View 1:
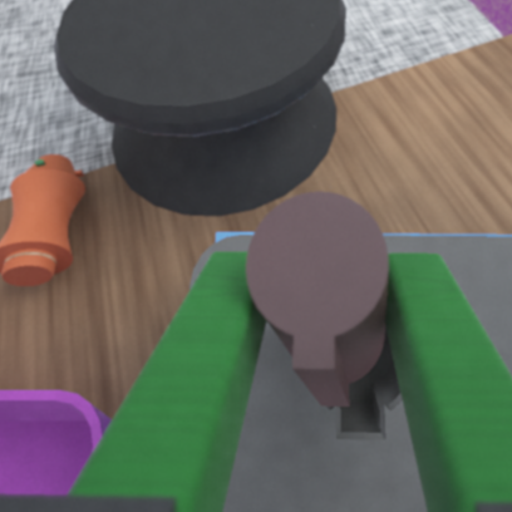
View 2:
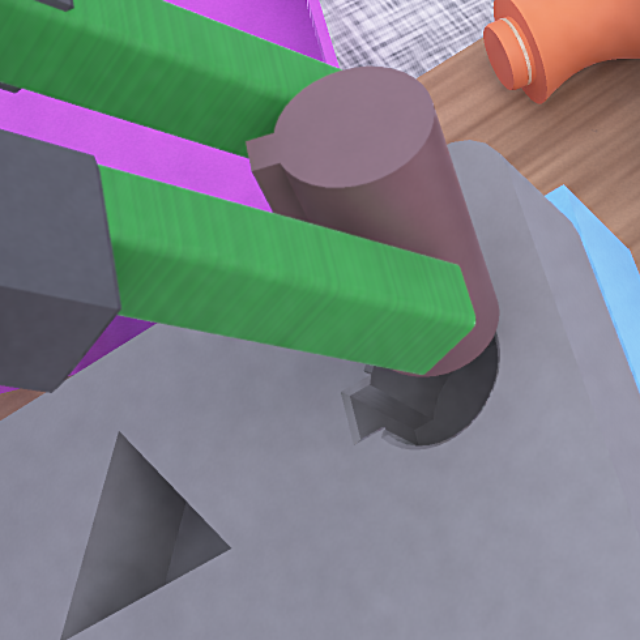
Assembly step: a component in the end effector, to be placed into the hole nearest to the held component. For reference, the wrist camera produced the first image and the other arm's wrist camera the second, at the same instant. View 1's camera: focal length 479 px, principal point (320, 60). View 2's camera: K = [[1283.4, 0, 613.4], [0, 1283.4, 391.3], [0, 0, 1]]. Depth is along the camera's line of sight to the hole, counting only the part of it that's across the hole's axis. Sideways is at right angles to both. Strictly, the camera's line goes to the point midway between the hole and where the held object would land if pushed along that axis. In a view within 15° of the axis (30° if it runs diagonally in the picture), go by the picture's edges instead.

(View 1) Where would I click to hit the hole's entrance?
(359, 349)

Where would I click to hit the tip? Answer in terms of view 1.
(335, 327)

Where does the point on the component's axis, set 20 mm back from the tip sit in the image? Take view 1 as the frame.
(328, 302)

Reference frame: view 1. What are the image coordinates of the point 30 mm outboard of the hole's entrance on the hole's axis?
(371, 390)

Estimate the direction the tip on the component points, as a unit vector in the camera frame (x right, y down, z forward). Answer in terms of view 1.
[0.09, 0.65, 0.75]

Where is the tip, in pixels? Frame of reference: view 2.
(433, 320)

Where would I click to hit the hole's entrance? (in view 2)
(429, 371)

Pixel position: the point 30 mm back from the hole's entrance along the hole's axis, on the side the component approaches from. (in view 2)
(314, 301)

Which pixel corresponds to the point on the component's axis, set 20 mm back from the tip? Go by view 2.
(401, 242)

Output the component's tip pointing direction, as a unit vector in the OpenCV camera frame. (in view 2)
[0.12, 0.53, 0.84]

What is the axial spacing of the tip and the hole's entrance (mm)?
4.2

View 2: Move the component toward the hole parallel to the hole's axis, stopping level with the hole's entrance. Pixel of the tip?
(447, 329)

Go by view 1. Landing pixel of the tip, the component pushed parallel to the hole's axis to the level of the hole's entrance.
(335, 323)

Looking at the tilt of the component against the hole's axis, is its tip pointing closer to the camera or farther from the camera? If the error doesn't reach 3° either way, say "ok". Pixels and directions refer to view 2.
Farther

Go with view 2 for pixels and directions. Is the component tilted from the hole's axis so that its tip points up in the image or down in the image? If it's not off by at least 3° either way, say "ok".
Down

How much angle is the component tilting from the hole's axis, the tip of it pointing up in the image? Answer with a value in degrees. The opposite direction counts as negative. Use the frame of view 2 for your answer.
-20

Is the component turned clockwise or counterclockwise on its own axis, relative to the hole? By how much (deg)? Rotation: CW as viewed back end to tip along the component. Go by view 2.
0°
